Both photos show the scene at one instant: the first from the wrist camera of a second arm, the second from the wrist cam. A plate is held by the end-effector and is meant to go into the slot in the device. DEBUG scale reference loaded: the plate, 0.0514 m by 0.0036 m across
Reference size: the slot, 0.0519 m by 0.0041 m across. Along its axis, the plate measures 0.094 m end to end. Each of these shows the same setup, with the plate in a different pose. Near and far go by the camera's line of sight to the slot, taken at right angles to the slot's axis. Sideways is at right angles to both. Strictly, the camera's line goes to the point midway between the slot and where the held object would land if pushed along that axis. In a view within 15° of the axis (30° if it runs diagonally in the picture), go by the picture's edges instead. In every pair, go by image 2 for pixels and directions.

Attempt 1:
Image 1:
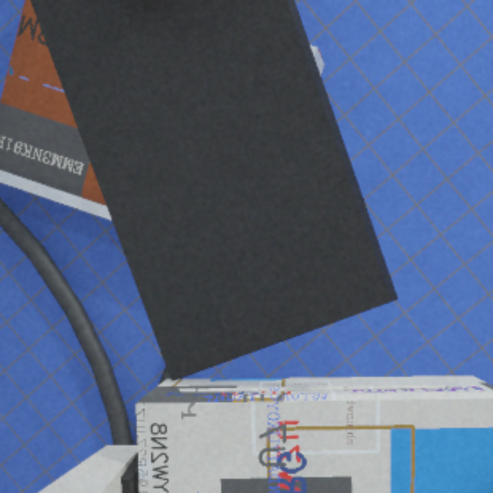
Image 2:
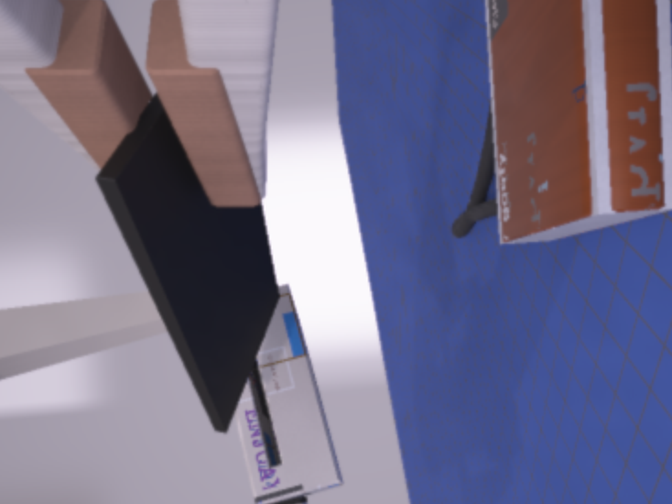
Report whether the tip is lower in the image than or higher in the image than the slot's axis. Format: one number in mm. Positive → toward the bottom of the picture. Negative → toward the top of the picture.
-7.1

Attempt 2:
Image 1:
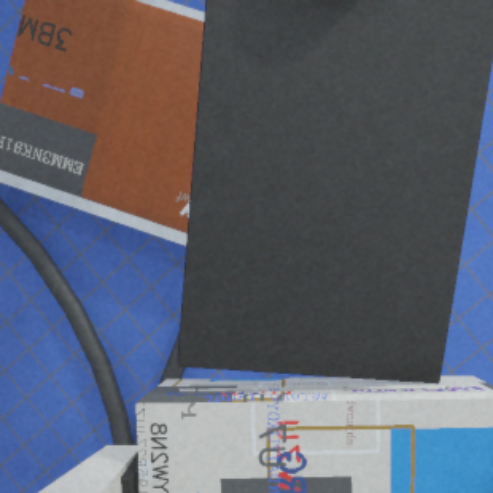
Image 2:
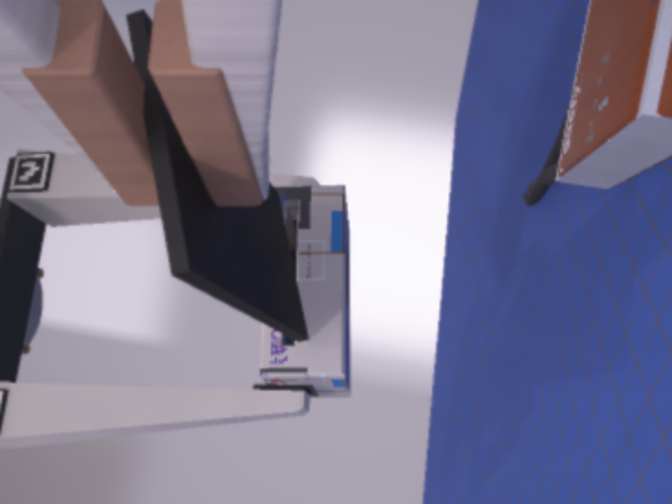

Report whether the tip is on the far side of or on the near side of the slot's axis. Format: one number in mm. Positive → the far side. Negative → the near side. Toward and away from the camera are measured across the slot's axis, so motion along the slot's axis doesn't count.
0.2

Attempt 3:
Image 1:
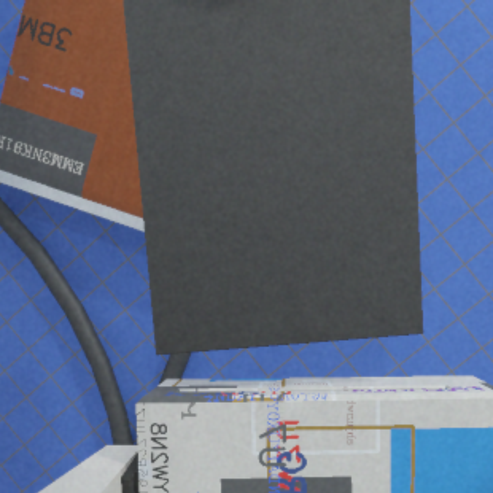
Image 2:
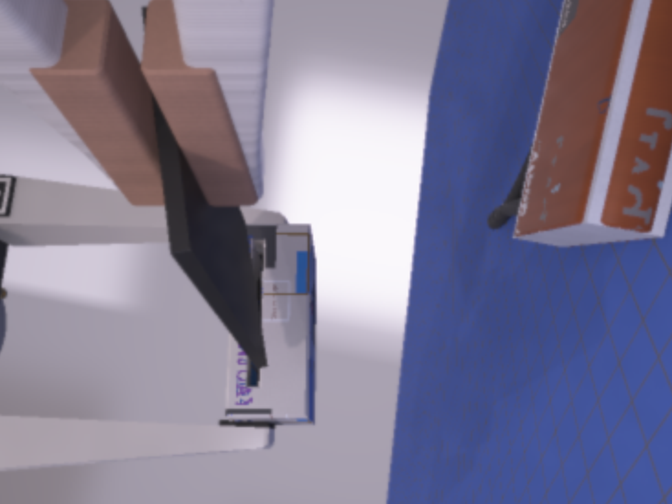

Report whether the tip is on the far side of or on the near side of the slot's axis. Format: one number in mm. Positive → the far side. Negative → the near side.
3.5

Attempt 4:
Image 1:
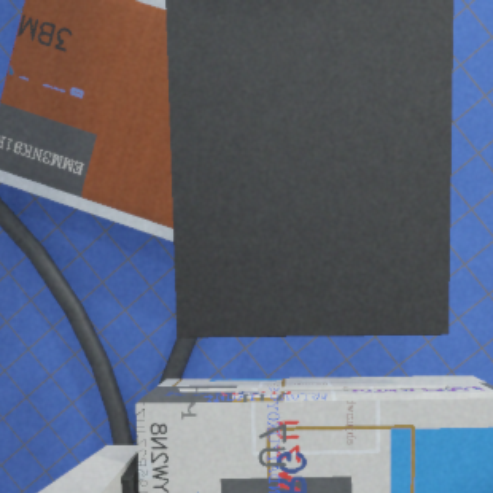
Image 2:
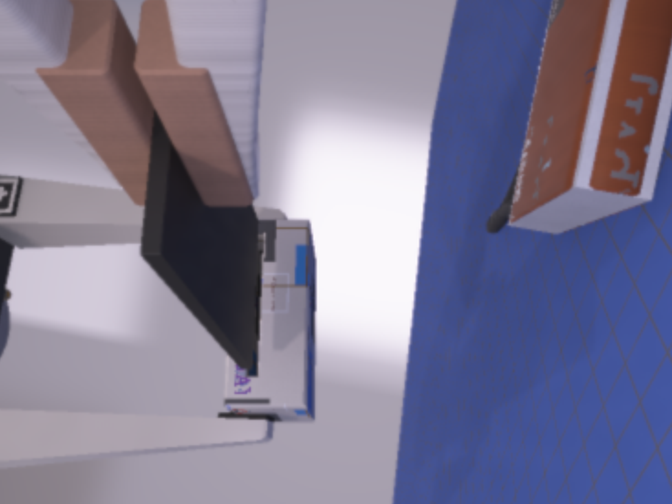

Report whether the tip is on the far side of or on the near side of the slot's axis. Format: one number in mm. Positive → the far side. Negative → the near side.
0.0

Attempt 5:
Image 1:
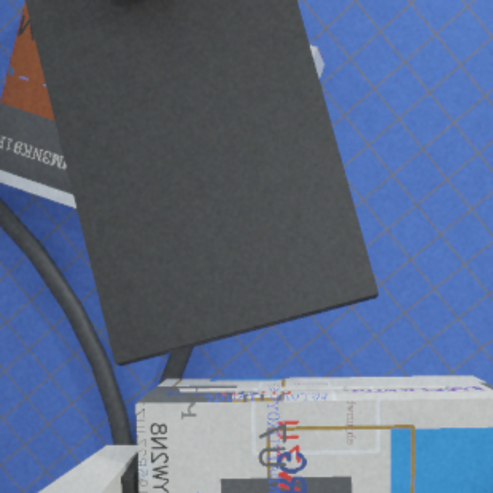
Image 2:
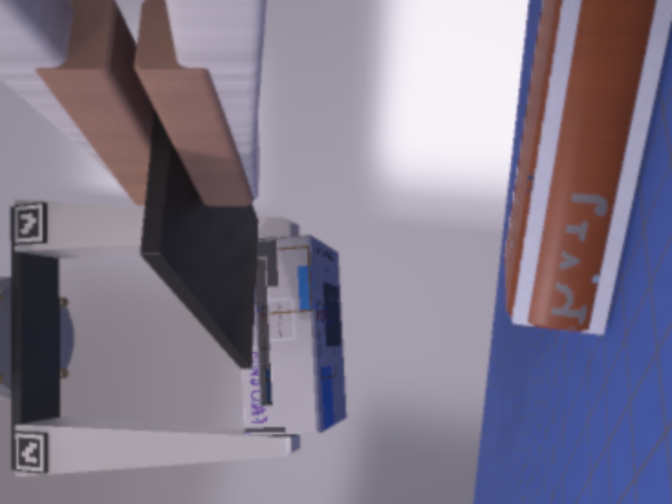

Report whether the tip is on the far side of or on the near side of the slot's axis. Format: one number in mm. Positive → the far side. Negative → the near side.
1.8
